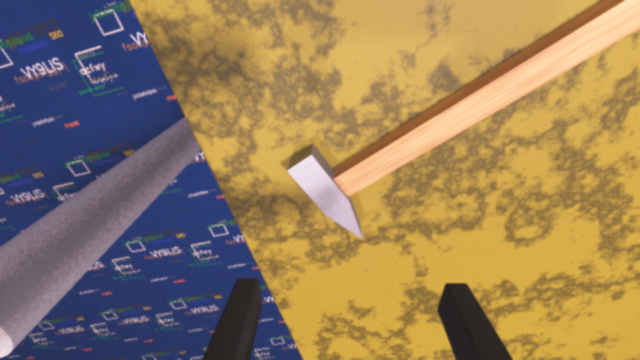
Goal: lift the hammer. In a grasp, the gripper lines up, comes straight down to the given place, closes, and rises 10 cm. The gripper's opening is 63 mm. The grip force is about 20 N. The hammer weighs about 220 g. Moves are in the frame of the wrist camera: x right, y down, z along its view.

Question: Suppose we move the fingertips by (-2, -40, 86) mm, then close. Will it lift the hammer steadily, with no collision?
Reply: No.
